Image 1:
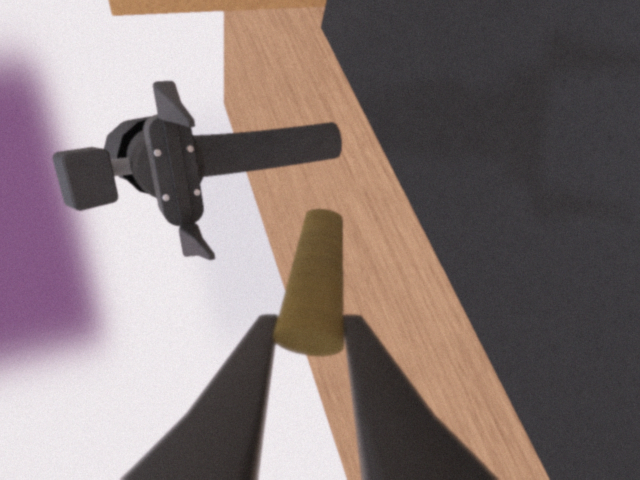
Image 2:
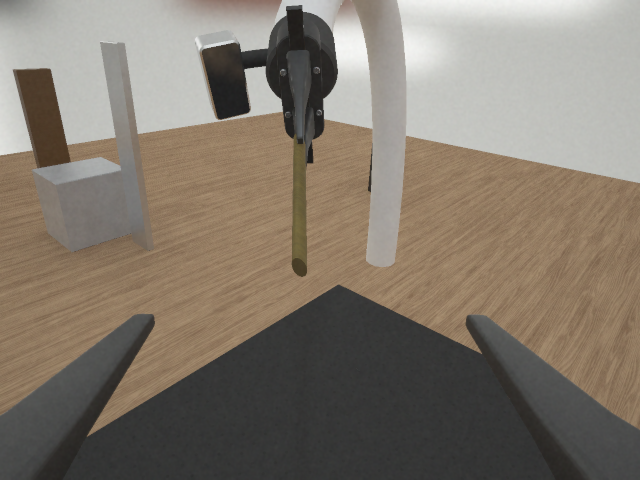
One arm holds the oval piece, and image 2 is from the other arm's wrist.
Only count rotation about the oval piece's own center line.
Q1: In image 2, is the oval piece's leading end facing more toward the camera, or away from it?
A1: Toward

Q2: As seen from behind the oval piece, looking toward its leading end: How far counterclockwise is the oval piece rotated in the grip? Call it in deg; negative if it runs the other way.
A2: -7

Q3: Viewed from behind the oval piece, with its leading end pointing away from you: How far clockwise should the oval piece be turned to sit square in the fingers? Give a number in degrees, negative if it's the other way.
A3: -7
